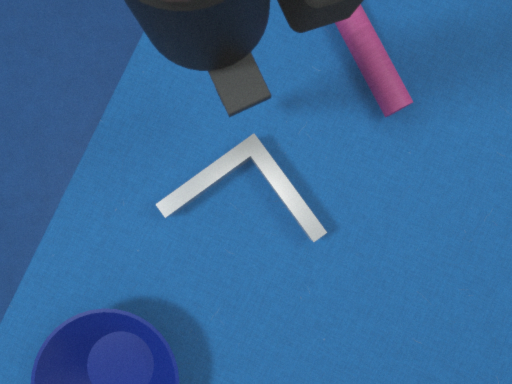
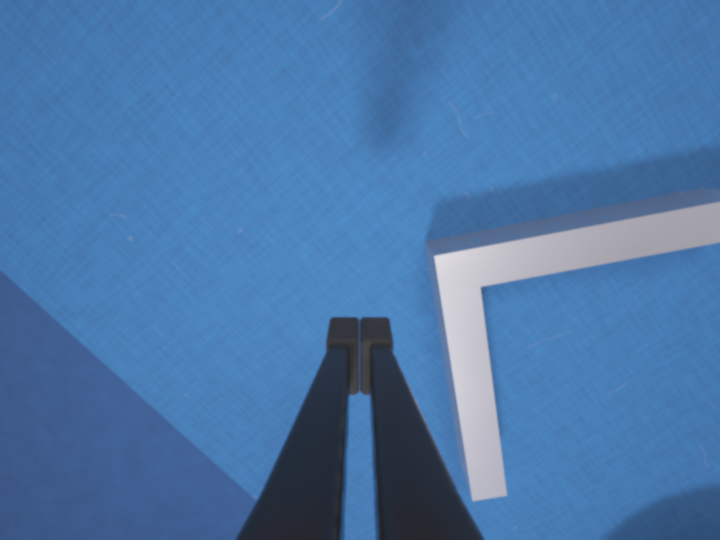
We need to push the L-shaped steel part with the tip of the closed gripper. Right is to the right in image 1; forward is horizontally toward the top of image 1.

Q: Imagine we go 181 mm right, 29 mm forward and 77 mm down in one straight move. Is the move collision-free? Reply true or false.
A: false
